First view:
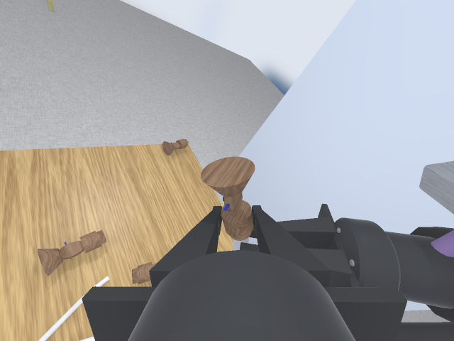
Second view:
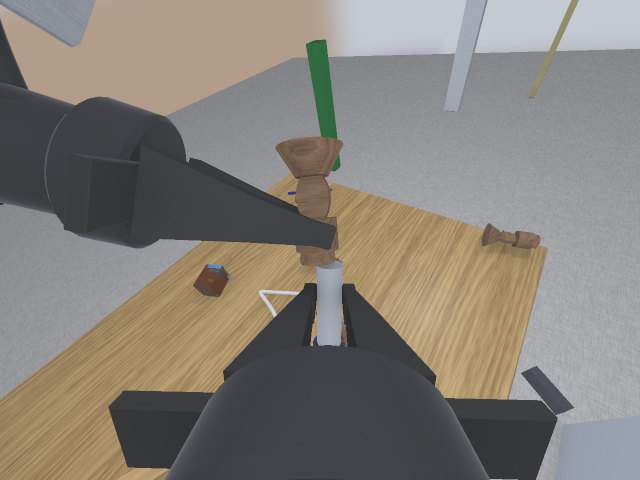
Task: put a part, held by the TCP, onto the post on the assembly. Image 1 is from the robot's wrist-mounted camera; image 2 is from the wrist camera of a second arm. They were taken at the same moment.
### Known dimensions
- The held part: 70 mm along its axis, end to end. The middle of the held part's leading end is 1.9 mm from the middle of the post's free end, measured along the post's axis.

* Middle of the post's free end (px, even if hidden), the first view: (240, 226)
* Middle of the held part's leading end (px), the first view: (240, 230)
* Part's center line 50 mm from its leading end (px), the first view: (231, 191)
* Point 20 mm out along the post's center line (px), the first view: (240, 211)
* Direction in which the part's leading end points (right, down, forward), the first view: [0.17, 0.82, 0.55]
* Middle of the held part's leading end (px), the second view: (318, 262)
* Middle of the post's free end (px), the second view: (329, 264)
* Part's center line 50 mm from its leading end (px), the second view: (312, 182)
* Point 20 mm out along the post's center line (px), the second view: (329, 234)
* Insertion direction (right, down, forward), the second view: [0.00, 0.96, 0.28]
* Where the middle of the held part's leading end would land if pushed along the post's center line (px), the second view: (318, 264)
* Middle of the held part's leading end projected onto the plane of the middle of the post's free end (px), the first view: (240, 232)

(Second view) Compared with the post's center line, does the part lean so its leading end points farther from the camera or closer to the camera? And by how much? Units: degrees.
Closer, 7°

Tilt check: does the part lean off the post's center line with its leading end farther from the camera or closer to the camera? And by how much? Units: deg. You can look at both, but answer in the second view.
Closer, 7°

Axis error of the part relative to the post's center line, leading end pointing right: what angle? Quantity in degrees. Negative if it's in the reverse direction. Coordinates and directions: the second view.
4

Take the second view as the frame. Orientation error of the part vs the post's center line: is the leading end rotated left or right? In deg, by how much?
Right, 4°

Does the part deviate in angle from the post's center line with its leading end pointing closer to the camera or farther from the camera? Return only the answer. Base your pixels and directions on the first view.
Farther

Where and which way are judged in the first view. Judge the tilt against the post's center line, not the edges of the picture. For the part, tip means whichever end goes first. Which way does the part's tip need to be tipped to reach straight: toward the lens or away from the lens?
Toward the lens, by 3°.
